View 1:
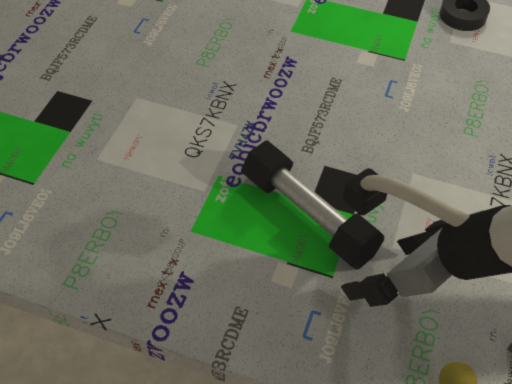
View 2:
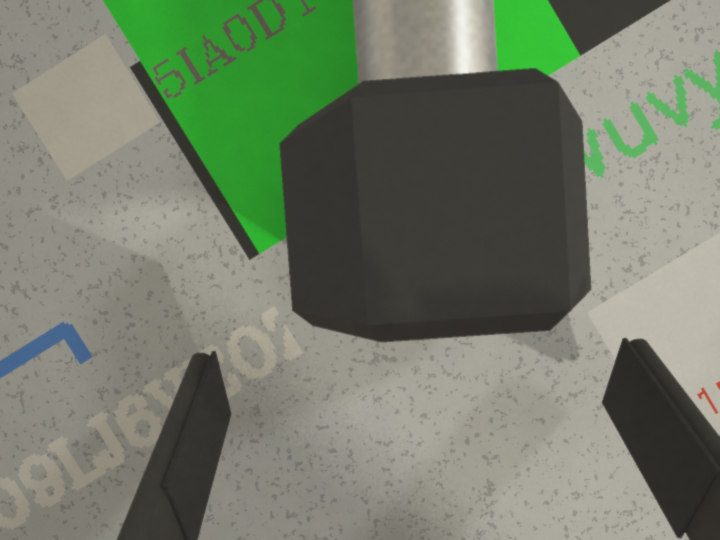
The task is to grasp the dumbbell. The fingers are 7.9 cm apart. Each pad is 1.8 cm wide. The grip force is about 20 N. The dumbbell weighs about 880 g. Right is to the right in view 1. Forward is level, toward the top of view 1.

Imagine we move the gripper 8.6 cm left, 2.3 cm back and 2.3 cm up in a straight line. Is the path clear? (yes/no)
no
